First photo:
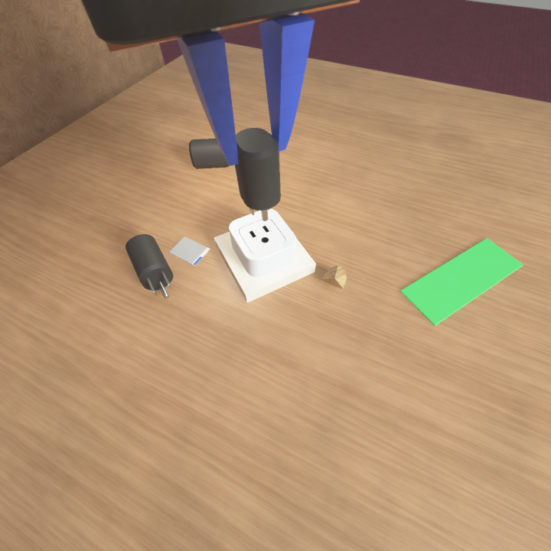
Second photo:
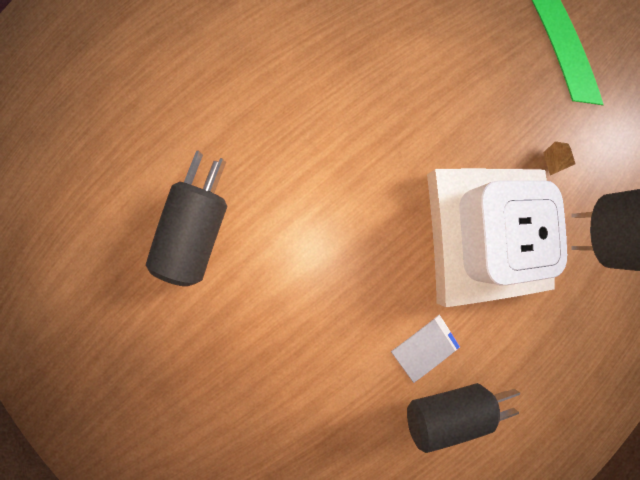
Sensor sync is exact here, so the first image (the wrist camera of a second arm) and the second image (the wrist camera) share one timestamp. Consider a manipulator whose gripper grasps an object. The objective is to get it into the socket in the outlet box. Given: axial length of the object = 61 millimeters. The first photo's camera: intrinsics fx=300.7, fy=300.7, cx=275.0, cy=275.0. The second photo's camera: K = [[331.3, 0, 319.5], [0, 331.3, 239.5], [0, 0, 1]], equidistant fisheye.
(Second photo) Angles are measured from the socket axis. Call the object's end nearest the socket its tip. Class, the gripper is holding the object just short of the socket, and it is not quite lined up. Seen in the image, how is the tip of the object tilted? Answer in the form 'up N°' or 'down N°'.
up 2°
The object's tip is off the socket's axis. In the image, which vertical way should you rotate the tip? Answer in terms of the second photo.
Down
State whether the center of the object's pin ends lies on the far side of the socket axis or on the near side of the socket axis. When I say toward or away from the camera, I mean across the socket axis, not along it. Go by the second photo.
far side
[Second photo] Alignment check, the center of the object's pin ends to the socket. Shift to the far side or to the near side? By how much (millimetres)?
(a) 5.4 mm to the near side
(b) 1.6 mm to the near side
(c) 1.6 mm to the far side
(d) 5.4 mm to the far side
a
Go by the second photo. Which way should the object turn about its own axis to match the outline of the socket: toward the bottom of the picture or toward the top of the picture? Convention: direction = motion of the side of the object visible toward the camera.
down
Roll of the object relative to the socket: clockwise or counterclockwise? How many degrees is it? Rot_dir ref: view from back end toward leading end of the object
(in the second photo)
clockwise, 4 degrees
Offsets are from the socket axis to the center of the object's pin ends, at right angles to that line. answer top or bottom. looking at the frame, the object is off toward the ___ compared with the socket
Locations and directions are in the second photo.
bottom
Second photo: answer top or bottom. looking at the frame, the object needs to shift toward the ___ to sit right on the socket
top
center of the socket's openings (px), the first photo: (261, 235)
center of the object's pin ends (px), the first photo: (262, 214)
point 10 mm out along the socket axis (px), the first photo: (261, 227)
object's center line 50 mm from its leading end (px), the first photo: (255, 155)
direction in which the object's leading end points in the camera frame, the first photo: [0.04, 0.58, 0.82]
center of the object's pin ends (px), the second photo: (584, 232)
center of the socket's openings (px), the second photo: (534, 233)
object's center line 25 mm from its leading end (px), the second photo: (629, 230)
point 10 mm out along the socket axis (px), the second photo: (547, 232)
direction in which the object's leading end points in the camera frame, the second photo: [0.00, 0.00, 1.00]
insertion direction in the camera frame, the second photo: [-0.02, 0.03, 1.00]
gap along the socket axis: 29.3 mm
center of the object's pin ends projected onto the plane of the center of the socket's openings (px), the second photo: (542, 235)
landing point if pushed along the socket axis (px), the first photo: (263, 239)
